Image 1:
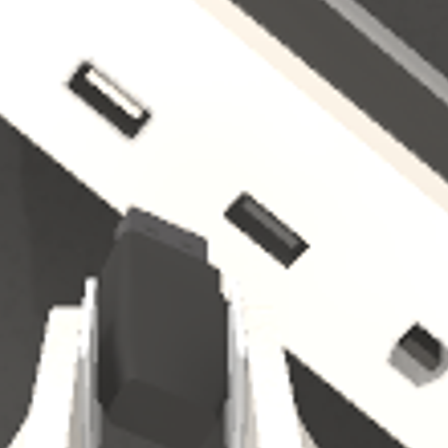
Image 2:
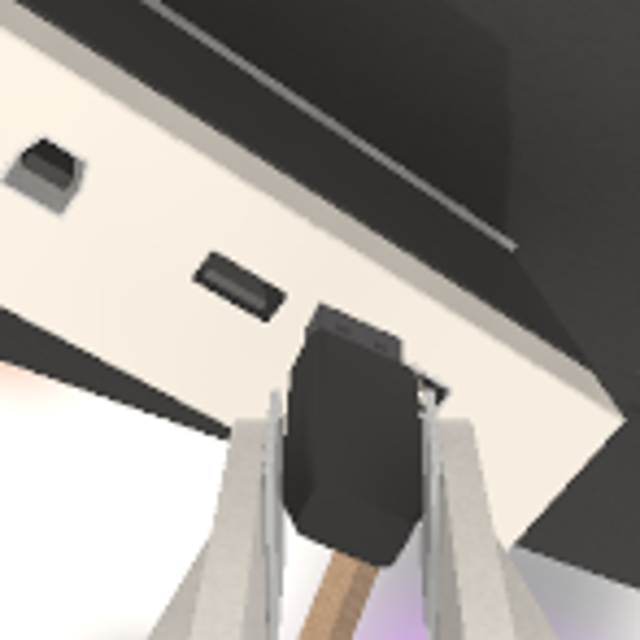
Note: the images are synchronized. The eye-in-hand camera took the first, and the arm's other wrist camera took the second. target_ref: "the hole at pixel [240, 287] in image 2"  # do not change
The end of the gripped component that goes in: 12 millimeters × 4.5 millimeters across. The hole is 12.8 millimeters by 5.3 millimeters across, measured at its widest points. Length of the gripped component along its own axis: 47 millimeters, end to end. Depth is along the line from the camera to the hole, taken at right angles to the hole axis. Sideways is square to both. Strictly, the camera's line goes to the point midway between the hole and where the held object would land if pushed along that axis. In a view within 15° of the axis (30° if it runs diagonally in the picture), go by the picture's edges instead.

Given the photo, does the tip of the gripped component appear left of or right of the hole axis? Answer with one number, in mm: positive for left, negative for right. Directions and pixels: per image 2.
-11.9
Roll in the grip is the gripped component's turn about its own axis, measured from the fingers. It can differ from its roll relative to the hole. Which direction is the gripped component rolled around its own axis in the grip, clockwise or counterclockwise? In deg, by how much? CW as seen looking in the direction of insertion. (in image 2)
clockwise, 26°
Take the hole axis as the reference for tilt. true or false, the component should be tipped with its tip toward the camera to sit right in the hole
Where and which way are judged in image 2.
true
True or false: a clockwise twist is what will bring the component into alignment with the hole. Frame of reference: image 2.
True
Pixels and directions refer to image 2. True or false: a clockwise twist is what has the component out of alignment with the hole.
False
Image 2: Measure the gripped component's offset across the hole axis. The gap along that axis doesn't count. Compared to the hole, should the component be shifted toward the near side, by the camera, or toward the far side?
Toward the near side, 6.1 mm.
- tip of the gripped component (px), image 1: (161, 233)
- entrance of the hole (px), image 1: (266, 230)
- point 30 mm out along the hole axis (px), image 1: (234, 310)
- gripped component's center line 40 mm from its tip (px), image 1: (161, 384)
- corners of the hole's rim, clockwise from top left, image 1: (243, 189), (311, 245), (288, 270), (221, 215)
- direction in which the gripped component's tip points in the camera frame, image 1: [0.00, -0.43, 0.90]
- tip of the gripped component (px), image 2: (353, 333)
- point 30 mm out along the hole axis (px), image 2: (275, 403)
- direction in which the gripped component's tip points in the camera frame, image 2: [0.00, -0.43, 0.90]
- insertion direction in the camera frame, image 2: [-0.20, -0.49, 0.85]
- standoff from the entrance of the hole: 11.3 mm
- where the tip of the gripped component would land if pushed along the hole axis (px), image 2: (336, 294)
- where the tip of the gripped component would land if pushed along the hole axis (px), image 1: (177, 208)
